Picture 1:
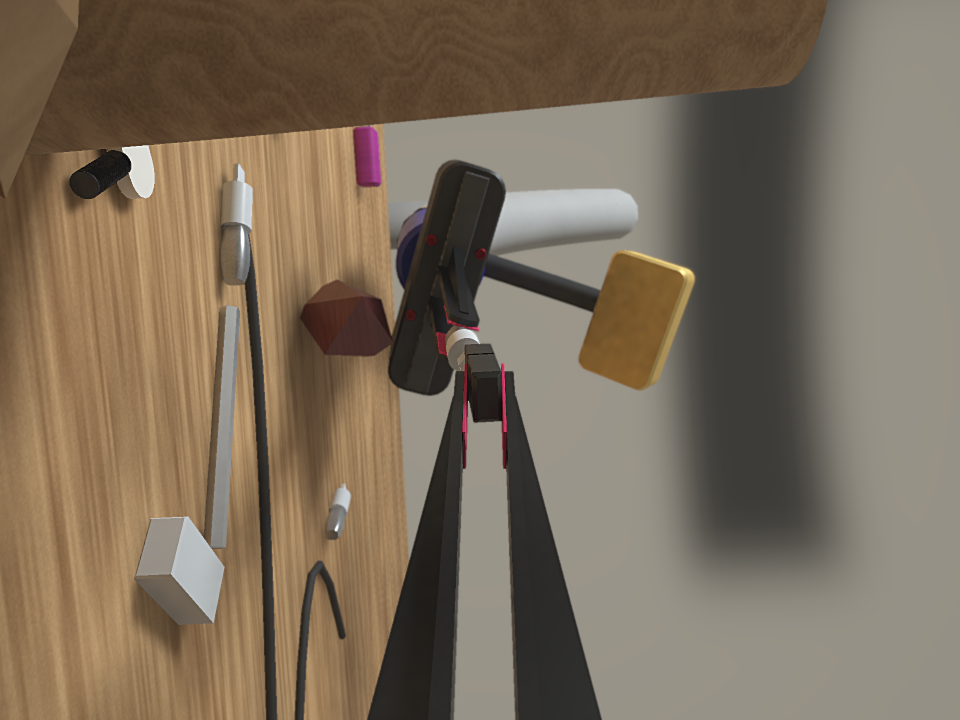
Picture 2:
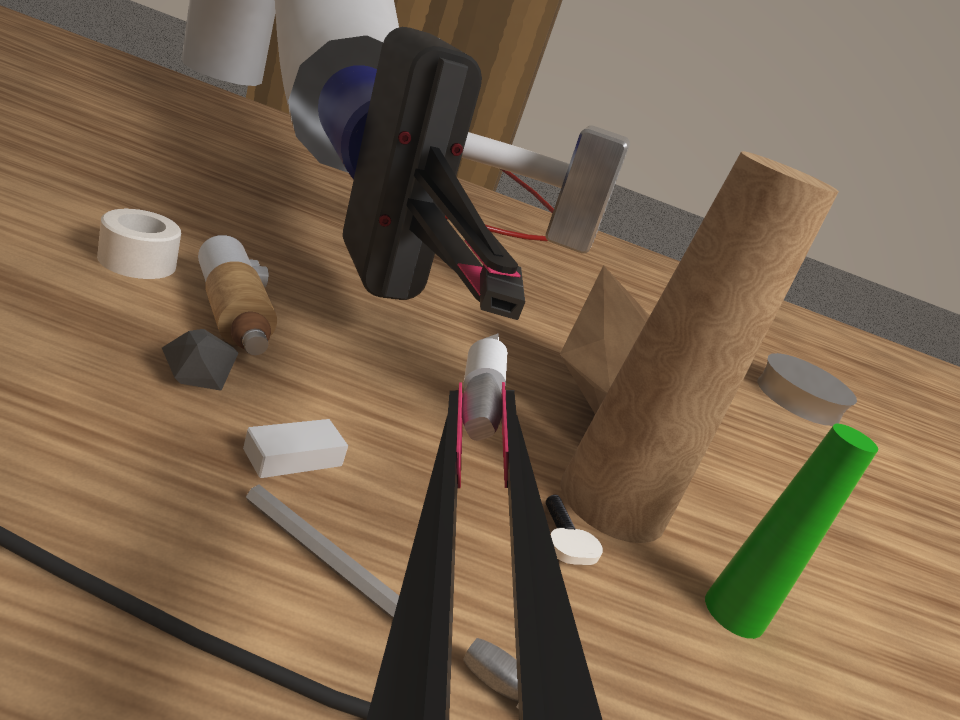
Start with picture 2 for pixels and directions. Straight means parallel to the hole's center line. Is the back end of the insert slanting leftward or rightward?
It slants leftward.
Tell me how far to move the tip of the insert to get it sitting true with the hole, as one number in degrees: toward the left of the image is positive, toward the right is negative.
4°
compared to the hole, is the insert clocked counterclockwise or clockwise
counterclockwise
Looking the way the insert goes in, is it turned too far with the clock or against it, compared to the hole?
Against it
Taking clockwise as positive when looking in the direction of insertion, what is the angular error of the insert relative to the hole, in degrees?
-42°
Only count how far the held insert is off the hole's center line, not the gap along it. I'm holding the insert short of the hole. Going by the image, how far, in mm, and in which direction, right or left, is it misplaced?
4.2 mm, left
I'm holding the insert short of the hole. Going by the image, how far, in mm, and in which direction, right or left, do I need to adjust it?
4.2 mm, right
